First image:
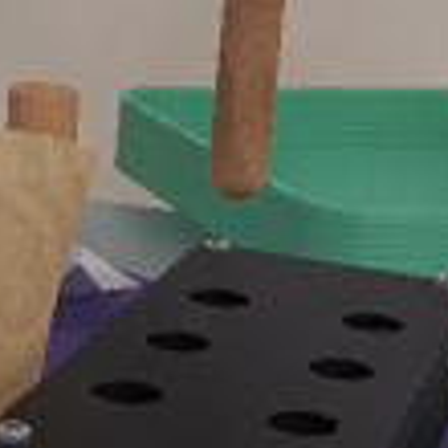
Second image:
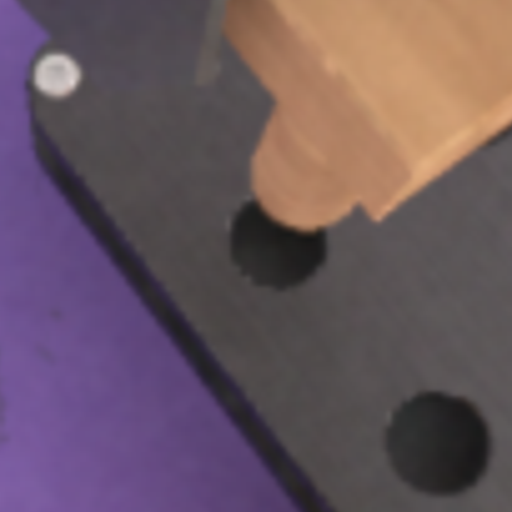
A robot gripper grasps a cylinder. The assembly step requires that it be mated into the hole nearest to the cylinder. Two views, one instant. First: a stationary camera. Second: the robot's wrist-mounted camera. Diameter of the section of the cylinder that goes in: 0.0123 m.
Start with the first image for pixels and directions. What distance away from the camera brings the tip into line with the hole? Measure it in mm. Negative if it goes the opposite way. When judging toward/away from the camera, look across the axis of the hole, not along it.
-1
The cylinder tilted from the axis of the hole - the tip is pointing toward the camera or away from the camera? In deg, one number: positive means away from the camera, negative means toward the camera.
0
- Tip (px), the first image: (235, 197)
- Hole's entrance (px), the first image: (220, 297)
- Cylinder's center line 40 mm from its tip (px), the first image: (253, 5)
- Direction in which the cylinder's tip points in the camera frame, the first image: [-0.09, 0.97, 0.20]
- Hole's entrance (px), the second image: (278, 239)
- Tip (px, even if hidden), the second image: (299, 186)
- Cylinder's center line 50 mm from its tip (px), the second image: (386, 39)
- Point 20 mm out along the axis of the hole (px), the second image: (300, 203)
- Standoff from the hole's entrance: 21 mm
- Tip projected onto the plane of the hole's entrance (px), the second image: (276, 226)
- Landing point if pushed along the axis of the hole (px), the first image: (226, 296)
